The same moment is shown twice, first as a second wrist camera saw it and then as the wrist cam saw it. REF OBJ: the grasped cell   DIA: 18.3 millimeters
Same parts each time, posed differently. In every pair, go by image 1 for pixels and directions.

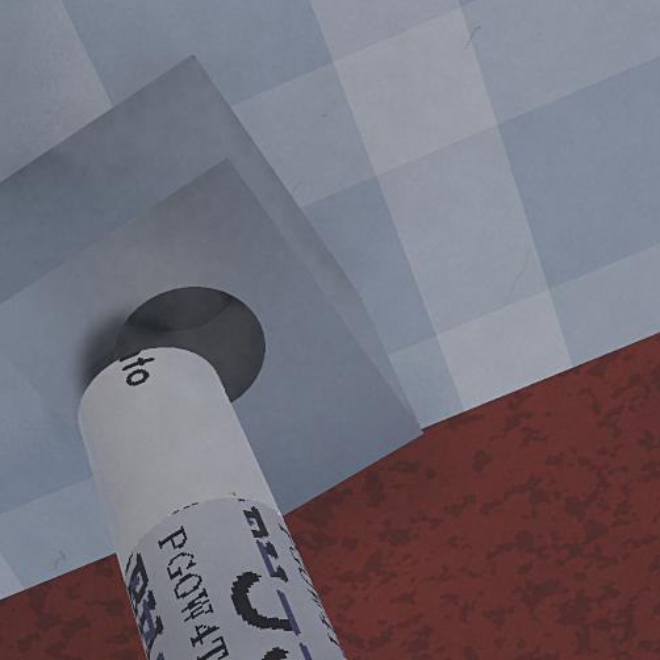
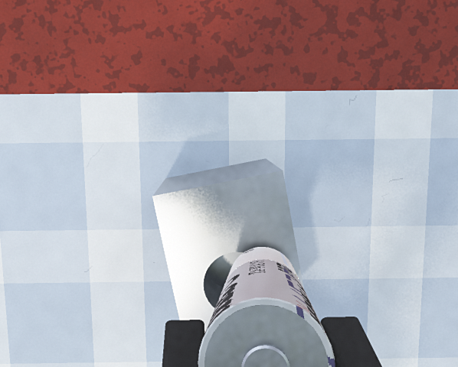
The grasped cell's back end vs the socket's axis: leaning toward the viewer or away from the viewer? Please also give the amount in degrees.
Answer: away, 8°
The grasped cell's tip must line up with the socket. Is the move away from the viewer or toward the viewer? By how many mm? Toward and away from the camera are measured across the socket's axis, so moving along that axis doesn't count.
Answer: toward, 4 mm
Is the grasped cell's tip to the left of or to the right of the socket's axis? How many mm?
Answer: left, 6 mm
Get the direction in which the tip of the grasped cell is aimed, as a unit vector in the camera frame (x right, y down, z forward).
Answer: [-0.29, -0.55, 0.78]

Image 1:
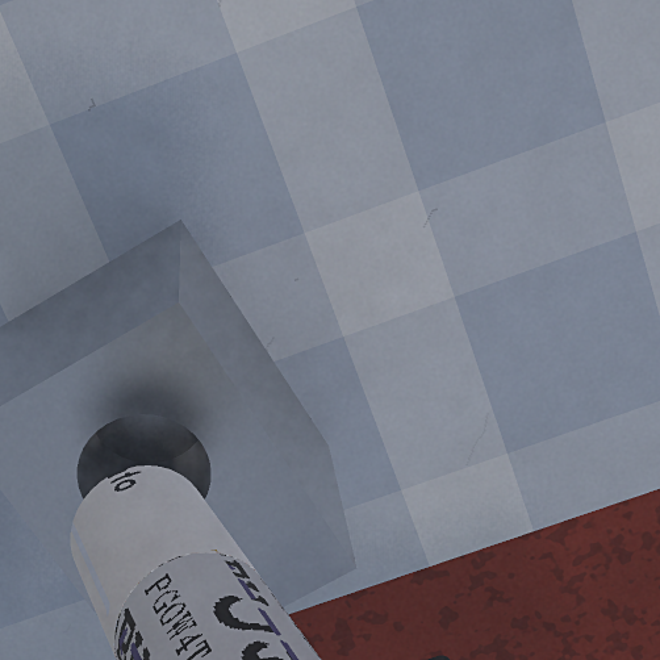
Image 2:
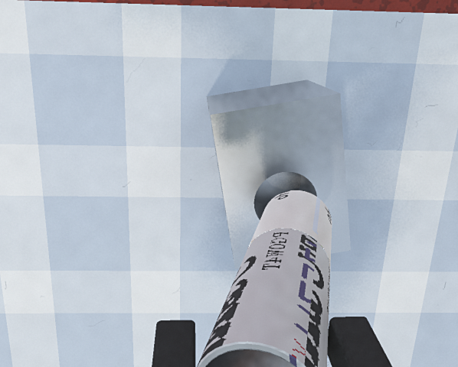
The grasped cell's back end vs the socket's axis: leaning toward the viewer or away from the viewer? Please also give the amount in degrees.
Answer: toward, 8°
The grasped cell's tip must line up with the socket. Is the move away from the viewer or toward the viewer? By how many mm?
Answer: 0 mm
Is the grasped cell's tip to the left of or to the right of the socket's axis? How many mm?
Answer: 0 mm
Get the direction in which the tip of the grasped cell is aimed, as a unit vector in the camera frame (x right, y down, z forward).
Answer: [-0.31, -0.21, 0.93]
